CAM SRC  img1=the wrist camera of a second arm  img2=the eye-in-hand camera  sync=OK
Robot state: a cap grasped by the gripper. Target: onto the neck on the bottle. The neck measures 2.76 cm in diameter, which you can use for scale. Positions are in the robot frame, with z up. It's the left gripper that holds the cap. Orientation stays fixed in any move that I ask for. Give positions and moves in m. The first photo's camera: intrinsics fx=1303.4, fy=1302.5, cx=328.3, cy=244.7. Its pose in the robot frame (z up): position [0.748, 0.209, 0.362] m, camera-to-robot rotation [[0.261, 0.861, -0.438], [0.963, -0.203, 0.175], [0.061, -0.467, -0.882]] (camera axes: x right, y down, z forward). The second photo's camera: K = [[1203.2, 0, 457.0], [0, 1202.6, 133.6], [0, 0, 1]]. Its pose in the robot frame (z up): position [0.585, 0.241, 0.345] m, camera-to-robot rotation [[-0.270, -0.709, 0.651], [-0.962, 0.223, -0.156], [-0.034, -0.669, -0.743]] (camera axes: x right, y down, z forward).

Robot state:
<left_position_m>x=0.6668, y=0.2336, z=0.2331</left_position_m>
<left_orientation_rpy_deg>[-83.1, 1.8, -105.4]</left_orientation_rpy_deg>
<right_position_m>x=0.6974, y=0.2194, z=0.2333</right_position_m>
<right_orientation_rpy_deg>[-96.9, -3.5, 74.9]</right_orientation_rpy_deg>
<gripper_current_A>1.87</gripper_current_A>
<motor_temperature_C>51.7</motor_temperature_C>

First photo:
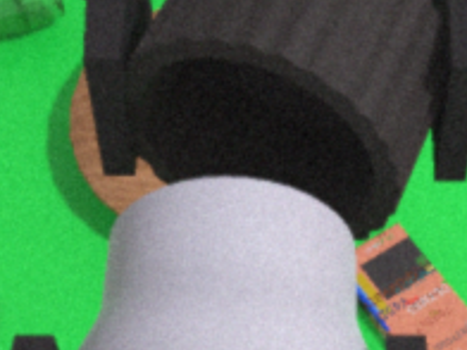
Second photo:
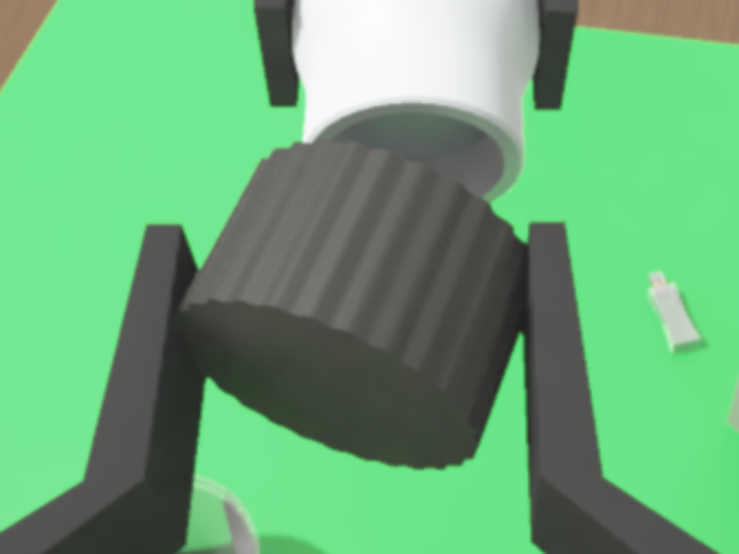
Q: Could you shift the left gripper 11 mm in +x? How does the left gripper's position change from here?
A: x=0.0110, y=0.0000, z=0.0000
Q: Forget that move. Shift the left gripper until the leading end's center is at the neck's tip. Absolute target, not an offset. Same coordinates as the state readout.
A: x=0.6779, y=0.2283, z=0.2315
